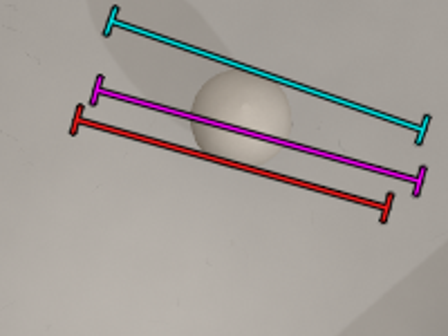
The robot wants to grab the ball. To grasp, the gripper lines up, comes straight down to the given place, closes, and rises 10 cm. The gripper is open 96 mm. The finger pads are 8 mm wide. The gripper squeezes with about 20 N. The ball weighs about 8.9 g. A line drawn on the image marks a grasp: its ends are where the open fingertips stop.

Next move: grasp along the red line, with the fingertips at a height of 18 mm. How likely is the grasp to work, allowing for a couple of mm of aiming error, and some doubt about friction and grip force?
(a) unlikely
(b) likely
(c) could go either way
a
